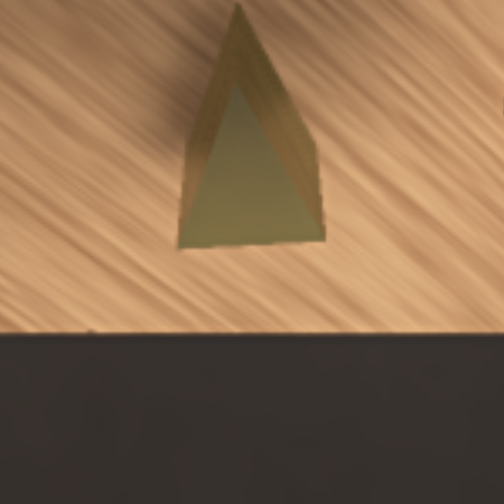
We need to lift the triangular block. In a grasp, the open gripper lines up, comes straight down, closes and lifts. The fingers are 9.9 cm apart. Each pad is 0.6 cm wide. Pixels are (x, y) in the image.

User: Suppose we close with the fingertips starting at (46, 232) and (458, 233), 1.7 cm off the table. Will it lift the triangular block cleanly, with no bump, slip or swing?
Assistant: No.
